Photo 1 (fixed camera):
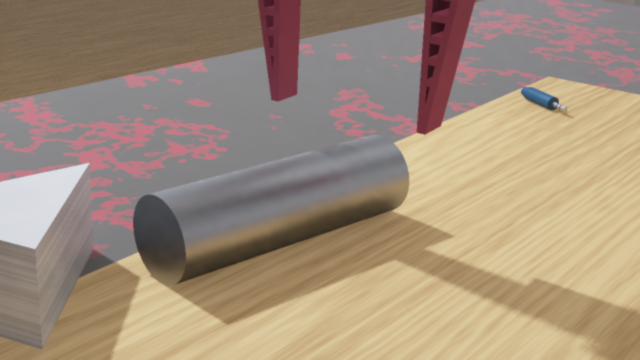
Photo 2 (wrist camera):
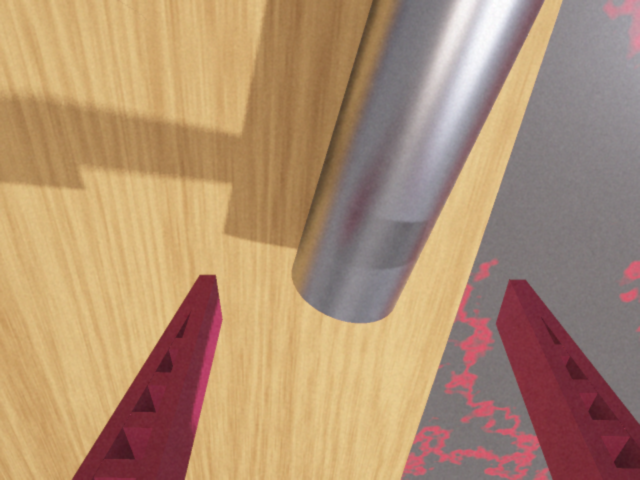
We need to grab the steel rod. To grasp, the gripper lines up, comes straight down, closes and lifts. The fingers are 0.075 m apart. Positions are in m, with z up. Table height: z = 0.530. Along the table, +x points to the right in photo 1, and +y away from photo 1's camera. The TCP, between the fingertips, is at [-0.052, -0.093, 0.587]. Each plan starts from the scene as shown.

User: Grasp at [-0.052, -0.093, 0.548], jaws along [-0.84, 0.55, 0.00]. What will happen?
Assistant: It swings in the fingers, since they grip too far from its center of mass.

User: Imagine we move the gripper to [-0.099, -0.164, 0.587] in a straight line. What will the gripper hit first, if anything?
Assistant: Nothing

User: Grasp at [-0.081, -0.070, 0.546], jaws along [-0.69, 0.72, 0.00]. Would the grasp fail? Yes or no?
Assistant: Yes
